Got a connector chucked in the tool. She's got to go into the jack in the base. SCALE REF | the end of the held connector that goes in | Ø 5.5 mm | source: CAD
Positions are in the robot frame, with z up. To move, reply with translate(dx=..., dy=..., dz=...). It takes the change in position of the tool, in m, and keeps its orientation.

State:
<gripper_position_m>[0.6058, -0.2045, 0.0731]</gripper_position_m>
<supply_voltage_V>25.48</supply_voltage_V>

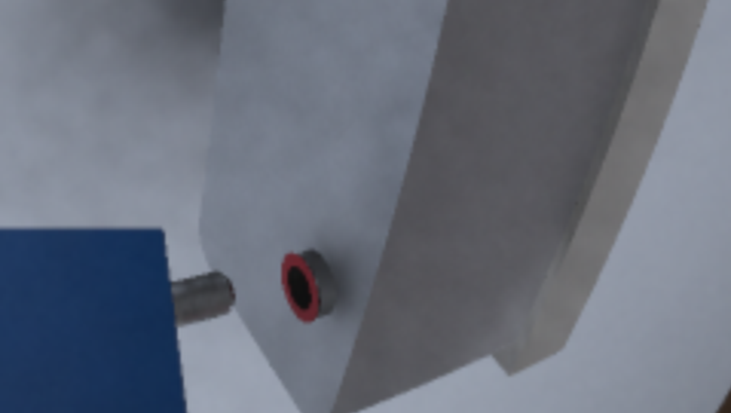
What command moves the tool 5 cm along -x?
translate(dx=-0.0500, dy=0.0000, dz=0.0000)
